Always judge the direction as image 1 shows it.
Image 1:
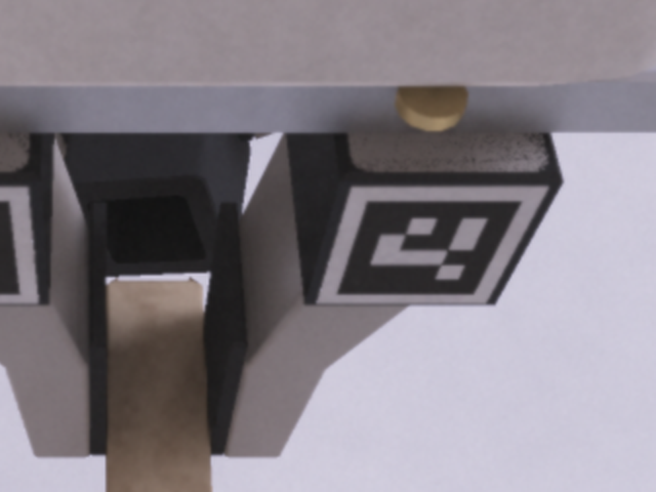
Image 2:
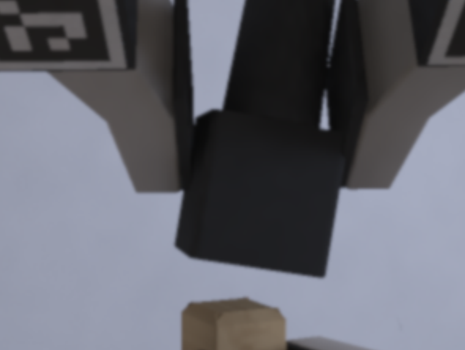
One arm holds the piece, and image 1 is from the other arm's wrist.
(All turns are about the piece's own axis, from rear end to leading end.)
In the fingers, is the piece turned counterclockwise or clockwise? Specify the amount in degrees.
Clockwise, 9°
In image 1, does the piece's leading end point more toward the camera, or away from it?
Toward
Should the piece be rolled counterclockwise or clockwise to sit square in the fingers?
Counterclockwise
